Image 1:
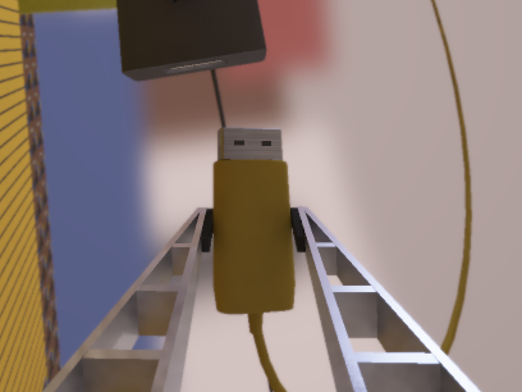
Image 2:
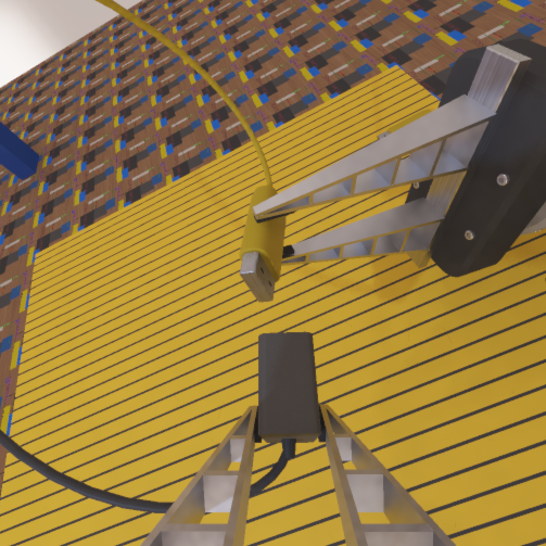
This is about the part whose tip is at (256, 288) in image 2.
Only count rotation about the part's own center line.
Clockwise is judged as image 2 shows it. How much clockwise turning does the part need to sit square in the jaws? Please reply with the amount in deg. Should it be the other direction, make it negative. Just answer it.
17
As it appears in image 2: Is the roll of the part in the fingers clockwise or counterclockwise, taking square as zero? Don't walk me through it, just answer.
counterclockwise
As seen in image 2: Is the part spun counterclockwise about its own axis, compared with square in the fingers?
yes
